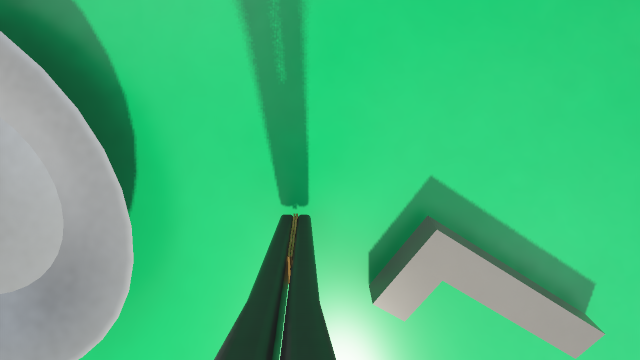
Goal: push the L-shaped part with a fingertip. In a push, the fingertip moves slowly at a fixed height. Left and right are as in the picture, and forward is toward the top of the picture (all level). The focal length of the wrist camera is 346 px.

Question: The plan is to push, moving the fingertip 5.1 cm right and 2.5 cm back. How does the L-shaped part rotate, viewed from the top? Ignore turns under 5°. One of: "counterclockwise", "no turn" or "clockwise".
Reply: no turn

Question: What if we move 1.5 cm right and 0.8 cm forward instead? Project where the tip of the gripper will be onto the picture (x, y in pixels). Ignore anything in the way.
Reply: (330, 209)

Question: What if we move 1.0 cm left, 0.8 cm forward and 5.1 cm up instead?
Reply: (246, 284)
